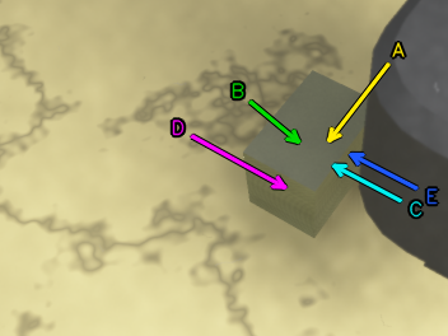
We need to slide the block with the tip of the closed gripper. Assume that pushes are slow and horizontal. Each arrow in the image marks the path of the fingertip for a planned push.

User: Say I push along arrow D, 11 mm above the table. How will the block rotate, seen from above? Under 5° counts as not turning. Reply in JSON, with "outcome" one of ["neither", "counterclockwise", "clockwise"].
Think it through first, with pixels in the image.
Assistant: The push goes from (192, 136) to (284, 187).
In the image, it goes mostly right.
The center of mass is at (313, 153). Projected to the push's height, it's at (313, 160).
The push's line passes below the center of mass.
Pushing right, below the center of mass, turns it counterclockwise.
Answer: {"outcome": "counterclockwise"}
